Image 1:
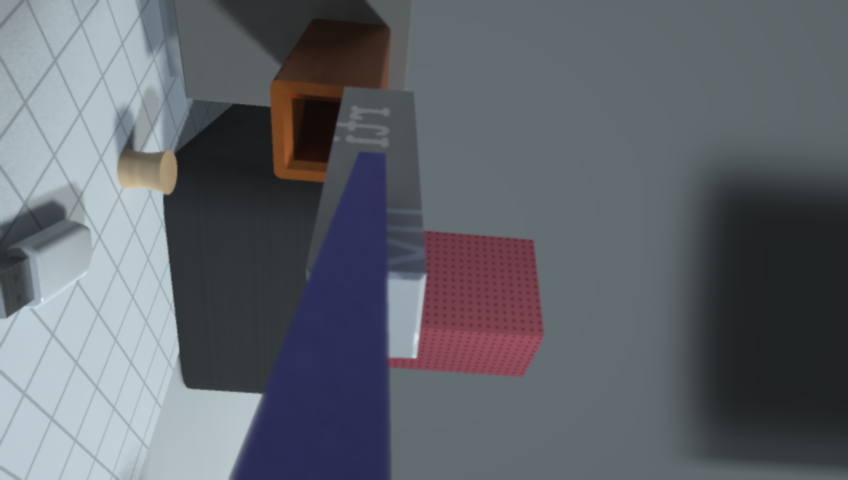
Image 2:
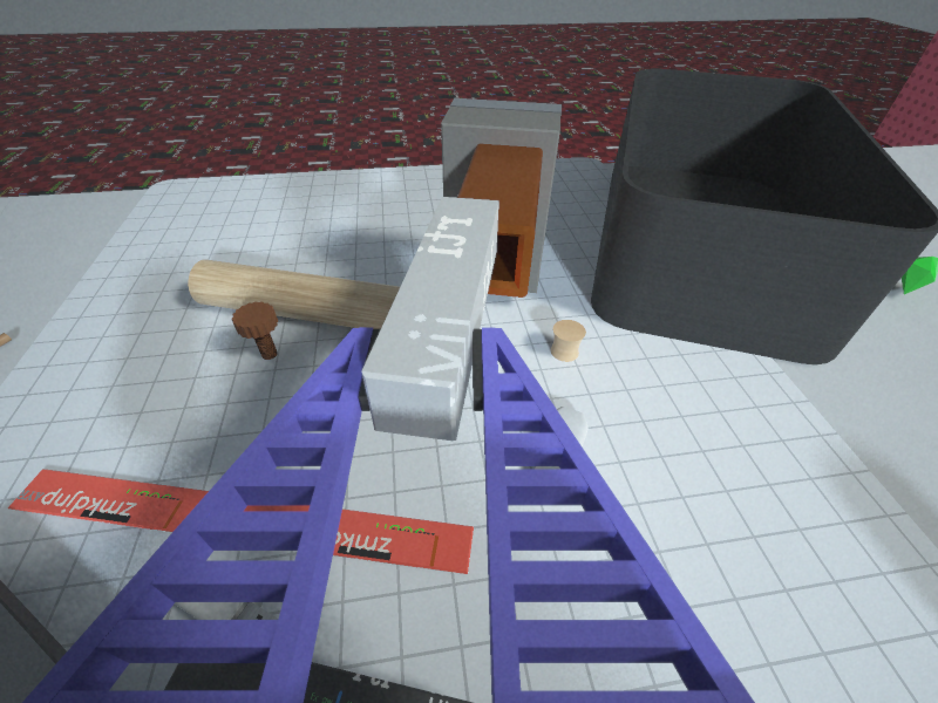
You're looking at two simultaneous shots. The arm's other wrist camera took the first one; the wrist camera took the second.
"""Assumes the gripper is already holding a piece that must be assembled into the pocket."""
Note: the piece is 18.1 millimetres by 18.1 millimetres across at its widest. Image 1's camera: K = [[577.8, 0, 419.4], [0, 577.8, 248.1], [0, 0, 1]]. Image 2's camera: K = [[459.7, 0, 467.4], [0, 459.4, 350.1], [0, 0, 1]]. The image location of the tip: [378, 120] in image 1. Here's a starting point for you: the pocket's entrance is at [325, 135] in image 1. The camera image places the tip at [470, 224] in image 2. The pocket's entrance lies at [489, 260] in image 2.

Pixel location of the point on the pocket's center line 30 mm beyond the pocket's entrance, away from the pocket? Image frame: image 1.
[307, 187]
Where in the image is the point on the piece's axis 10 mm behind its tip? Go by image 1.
[376, 135]
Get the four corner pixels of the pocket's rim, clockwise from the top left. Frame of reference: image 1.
[290, 100], [359, 106], [357, 169], [292, 163]
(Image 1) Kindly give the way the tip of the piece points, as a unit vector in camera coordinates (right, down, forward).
[-0.03, -0.57, 0.82]
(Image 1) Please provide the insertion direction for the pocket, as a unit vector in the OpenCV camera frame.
[0.00, -0.57, 0.82]
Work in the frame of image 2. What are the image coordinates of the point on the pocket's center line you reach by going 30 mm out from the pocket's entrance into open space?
[477, 315]
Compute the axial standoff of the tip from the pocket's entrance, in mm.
1.6
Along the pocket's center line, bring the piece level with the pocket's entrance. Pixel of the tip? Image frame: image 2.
[471, 221]
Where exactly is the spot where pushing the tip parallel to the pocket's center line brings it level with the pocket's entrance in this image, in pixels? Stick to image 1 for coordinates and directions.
[378, 118]
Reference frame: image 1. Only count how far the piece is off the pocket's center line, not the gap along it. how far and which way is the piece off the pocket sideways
13.0 mm right
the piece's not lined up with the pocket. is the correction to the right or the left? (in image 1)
to the left
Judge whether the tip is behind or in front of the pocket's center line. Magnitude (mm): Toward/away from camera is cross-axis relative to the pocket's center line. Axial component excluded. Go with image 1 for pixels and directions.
9.4 mm in front
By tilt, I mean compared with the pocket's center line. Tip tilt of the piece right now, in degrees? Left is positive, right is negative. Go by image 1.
+2.0°
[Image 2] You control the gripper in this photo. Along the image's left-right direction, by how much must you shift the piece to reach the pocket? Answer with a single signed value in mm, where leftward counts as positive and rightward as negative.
-9.3 mm
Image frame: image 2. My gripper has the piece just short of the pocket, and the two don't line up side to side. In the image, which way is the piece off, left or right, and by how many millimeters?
Left, 9.3 mm
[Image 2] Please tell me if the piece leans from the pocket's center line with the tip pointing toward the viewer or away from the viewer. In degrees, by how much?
2.0° away
